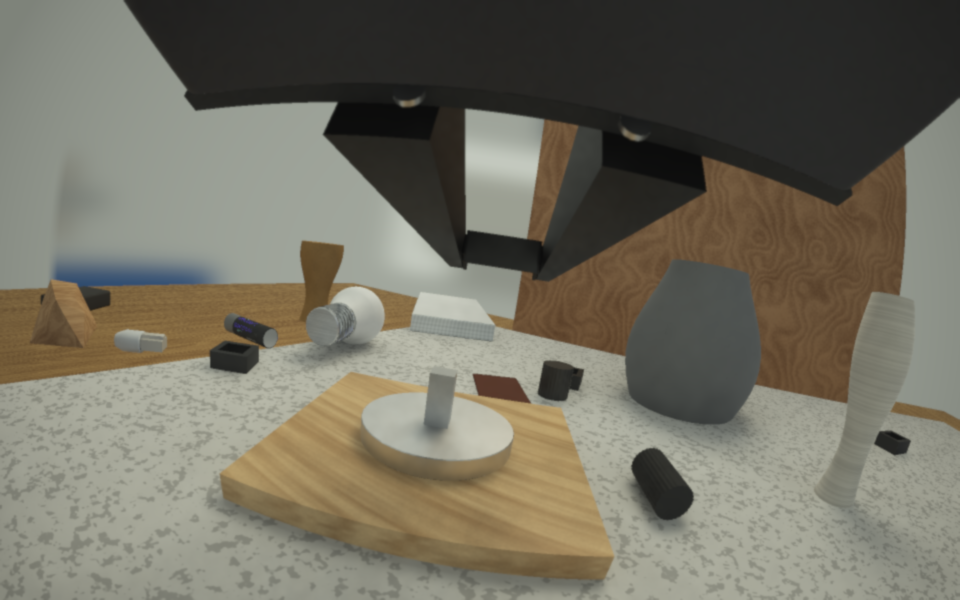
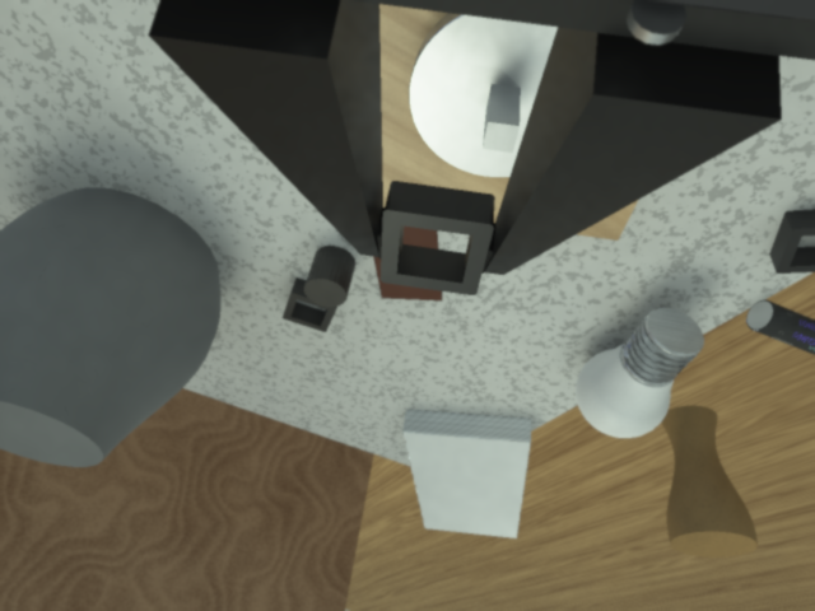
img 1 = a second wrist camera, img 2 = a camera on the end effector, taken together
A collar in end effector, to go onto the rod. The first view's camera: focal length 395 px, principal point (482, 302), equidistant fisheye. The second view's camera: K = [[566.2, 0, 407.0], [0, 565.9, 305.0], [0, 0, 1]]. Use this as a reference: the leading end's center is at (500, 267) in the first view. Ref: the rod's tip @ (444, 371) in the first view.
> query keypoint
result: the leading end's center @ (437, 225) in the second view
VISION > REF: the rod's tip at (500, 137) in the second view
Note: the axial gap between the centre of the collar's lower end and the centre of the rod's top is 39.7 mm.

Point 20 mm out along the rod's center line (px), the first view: (451, 317)
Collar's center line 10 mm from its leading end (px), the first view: (504, 238)
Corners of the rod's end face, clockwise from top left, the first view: (434, 365), (457, 370), (454, 377), (429, 372)
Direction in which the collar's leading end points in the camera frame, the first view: [-0.15, 0.98, 0.12]
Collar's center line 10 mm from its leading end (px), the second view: (433, 254)
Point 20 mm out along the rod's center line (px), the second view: (498, 182)
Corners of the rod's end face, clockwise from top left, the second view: (487, 121), (519, 126), (512, 153), (482, 148)
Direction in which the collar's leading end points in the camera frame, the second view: [0.13, -0.77, 0.62]
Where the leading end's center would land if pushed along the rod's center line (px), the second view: (452, 129)
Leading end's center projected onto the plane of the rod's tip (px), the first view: (482, 378)
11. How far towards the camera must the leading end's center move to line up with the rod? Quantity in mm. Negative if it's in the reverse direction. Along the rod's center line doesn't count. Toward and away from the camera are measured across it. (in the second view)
-1.4
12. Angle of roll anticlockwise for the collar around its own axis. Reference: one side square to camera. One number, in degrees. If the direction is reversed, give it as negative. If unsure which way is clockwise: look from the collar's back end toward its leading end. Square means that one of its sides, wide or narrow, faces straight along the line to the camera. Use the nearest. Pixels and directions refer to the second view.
0
